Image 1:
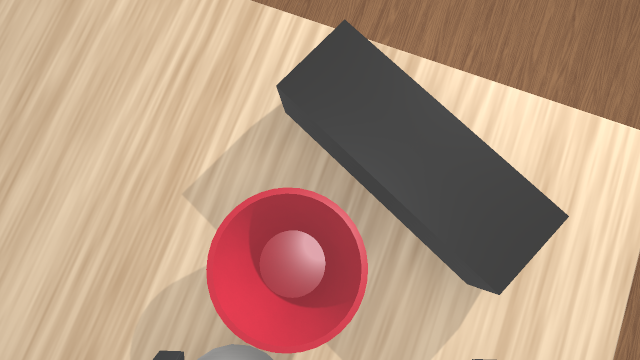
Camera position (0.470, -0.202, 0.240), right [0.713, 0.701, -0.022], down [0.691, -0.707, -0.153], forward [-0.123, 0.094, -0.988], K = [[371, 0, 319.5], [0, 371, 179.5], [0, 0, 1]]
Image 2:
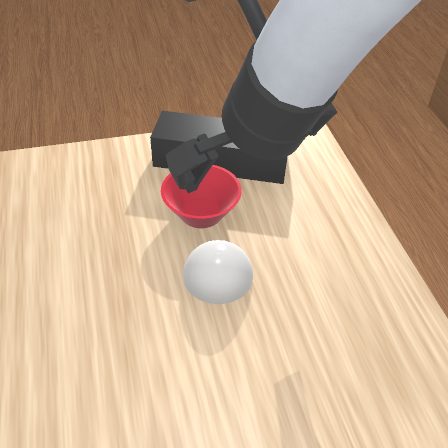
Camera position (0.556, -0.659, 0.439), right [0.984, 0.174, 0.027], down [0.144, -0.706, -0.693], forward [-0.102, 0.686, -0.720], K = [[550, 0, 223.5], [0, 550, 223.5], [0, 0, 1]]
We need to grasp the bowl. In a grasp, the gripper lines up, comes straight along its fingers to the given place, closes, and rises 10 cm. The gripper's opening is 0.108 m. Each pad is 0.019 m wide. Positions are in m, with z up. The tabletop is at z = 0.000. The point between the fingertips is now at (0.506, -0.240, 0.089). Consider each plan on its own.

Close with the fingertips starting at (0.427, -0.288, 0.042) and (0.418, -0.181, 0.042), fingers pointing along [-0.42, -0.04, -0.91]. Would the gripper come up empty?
Yes.

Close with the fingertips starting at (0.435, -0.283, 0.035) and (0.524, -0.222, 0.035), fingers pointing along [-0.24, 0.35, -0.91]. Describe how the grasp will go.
It slips out of the fingers as they lift.

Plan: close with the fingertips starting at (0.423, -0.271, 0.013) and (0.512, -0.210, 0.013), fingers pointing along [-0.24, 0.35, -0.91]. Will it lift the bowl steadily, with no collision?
Yes.

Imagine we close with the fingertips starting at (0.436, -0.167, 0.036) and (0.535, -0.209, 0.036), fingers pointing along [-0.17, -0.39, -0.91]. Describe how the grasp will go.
A finger hits the plastic block on the way in.

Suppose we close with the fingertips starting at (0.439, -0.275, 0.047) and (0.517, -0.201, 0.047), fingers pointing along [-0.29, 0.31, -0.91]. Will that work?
No
